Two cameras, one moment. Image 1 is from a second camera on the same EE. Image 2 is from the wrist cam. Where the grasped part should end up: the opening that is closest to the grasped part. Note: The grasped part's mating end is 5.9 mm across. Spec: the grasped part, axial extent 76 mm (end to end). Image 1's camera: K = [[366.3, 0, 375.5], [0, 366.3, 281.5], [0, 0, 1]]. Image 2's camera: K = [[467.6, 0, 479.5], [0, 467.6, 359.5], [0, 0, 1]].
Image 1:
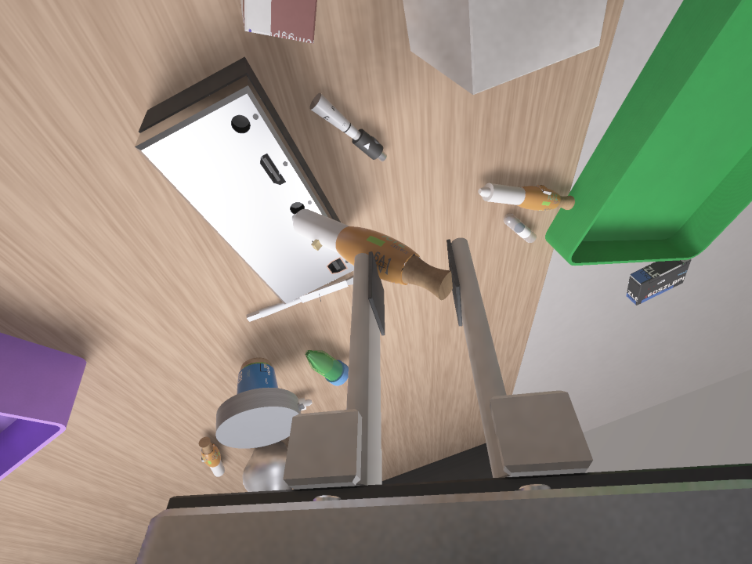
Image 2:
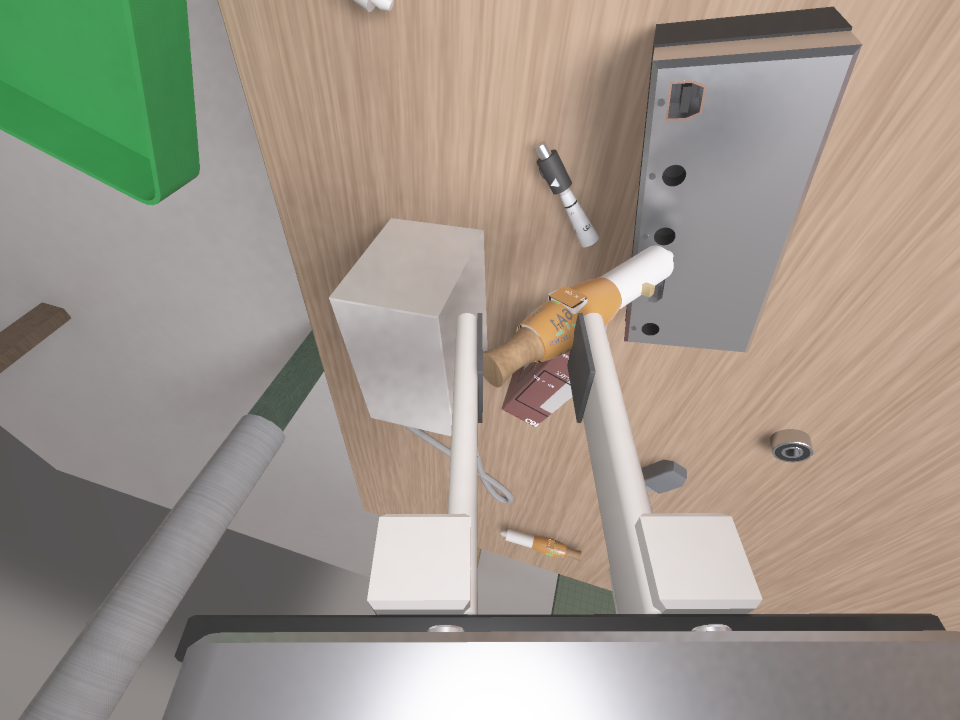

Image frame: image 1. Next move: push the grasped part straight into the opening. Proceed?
Not yet. Tilt the grasped part's tail end 33.0 degrees left and 6.0 degrees to the far side, pivoting on its leading end. Move the grasped part 2.1 mm right and 1.1 mm to the far side. Then slide it straight in.
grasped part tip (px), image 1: (294, 217)
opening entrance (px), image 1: (297, 208)
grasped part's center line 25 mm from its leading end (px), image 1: (334, 235)
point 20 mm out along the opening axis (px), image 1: (303, 234)
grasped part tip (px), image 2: (668, 255)
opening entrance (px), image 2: (664, 236)
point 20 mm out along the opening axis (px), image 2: (662, 272)
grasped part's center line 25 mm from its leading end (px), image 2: (619, 286)
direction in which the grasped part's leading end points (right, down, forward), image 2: [0.76, -0.47, 0.44]
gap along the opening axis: 8.4 mm
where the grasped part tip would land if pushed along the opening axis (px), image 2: (669, 241)
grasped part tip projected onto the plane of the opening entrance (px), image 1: (292, 207)
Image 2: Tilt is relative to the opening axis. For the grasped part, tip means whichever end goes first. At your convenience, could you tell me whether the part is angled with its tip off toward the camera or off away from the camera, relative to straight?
Away
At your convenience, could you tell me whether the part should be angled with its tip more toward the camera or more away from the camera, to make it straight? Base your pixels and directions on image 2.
Toward
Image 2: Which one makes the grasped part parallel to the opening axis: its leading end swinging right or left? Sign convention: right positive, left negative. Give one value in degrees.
-32.3
